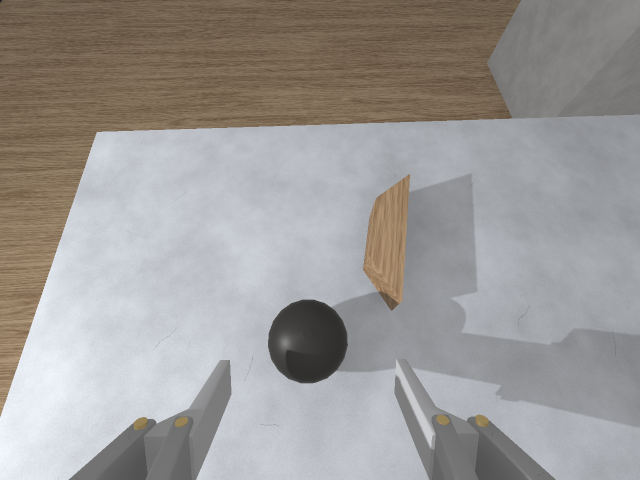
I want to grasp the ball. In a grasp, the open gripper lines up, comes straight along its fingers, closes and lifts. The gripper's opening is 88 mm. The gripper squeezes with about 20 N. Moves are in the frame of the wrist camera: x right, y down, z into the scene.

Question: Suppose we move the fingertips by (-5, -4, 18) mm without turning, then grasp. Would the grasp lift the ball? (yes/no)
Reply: no

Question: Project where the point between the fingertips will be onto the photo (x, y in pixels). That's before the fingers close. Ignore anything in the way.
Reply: (306, 356)

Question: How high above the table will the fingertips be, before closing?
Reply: 43 mm

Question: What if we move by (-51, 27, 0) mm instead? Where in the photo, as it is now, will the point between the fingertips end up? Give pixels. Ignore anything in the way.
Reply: (217, 426)

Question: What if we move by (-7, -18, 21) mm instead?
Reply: (301, 332)
